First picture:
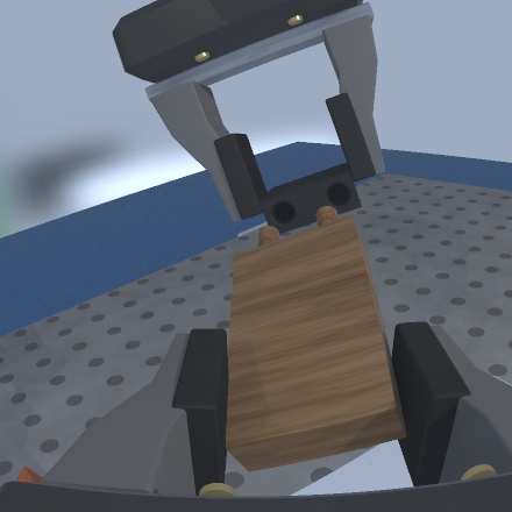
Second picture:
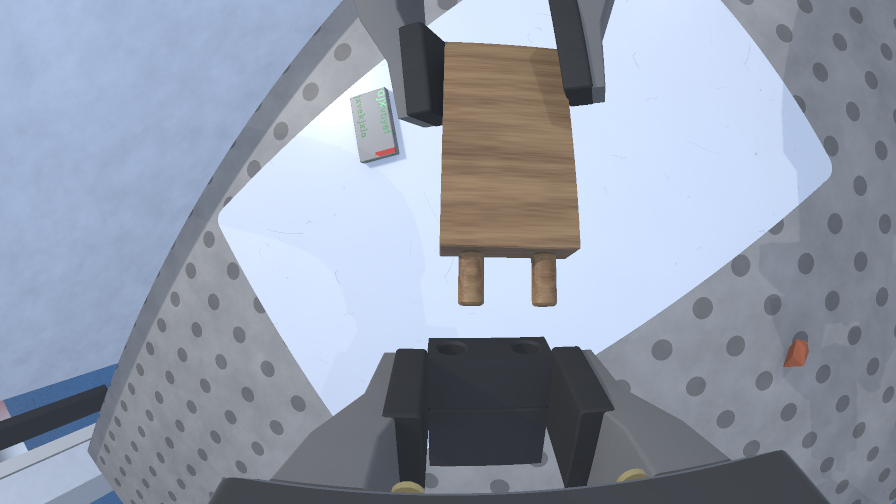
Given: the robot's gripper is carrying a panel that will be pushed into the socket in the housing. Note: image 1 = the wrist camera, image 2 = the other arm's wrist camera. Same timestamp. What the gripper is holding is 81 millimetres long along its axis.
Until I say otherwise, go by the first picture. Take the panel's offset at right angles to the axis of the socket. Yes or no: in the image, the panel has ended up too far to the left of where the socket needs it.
Yes
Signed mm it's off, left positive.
3.7 mm
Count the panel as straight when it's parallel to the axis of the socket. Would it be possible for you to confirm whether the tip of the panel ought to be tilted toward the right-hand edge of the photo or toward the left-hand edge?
It ought to be tilted toward the right-hand edge.
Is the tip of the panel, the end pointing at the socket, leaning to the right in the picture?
No
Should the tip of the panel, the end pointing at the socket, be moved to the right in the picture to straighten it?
Yes
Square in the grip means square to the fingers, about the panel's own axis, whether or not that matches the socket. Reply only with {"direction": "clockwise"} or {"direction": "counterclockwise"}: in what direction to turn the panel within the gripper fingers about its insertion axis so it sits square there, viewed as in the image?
{"direction": "clockwise"}
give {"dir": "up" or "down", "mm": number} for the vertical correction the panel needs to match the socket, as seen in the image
{"dir": "up", "mm": 4.6}
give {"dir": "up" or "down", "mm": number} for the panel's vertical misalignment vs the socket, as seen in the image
{"dir": "down", "mm": 4.6}
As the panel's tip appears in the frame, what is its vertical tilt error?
Tip tilted up
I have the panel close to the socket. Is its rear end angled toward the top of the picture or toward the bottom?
Bottom
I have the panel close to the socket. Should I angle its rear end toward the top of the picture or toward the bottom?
Top
